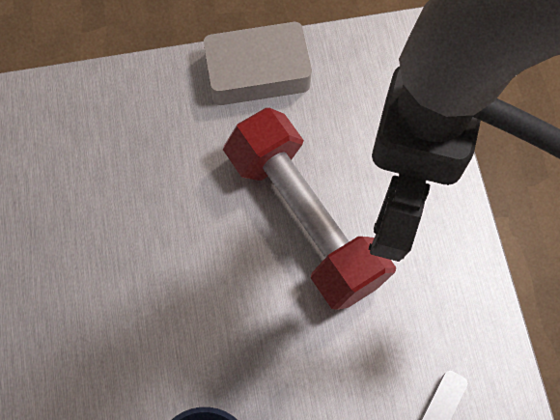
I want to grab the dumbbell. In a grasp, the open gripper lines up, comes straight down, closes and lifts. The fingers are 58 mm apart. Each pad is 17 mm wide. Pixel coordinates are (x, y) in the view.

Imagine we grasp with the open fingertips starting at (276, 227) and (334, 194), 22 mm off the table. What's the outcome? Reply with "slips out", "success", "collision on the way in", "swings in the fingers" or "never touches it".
success
